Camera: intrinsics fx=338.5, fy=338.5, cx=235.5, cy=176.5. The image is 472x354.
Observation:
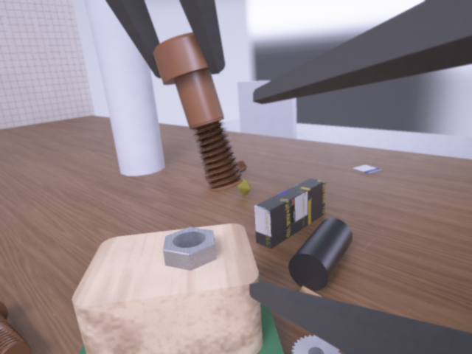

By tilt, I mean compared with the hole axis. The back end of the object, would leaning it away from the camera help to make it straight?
No

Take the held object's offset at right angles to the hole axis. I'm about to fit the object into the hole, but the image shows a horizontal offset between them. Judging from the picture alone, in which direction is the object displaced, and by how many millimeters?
Right, 20 mm.

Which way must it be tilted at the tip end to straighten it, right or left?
left

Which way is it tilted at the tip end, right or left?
right

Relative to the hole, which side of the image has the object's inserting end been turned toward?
Right

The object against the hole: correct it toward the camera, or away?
away

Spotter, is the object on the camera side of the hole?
Yes

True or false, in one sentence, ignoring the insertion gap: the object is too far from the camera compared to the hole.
False, it is not too far from the camera.
